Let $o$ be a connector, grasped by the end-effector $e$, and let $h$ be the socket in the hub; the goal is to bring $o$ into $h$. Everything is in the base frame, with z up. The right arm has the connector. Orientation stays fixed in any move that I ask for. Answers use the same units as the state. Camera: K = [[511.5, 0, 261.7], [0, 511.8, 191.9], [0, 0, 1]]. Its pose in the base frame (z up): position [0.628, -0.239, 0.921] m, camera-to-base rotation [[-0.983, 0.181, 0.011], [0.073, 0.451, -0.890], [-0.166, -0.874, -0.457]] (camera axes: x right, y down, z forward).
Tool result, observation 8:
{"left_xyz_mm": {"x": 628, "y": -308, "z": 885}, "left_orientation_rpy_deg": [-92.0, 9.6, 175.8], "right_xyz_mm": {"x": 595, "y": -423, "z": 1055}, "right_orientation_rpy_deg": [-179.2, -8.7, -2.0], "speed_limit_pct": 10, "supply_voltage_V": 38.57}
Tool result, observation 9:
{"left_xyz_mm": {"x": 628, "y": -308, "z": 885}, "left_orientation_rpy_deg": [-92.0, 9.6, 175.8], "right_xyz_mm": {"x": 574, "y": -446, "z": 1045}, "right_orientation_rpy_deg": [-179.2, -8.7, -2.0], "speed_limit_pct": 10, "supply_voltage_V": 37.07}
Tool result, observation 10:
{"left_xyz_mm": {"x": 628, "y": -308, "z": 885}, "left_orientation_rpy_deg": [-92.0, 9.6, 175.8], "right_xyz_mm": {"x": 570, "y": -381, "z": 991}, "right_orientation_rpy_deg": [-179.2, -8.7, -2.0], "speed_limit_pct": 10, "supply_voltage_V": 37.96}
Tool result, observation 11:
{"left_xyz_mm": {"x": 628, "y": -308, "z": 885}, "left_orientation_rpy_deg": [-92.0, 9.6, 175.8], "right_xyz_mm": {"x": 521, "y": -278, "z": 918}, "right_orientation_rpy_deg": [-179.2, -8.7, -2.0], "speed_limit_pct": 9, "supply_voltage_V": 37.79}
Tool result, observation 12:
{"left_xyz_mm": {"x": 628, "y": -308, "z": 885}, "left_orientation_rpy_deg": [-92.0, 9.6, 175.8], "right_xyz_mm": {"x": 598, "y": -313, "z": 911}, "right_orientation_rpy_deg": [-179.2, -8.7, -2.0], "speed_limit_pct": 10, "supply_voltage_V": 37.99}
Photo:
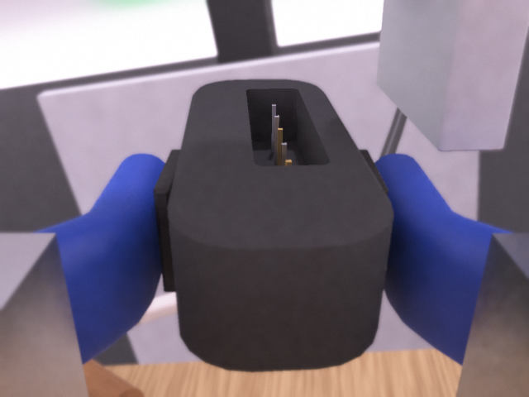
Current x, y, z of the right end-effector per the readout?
{"x": 598, "y": -313, "z": 911}

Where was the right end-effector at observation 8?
{"x": 595, "y": -423, "z": 1055}

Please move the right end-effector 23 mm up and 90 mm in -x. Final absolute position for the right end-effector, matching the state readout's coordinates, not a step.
{"x": 508, "y": -313, "z": 934}
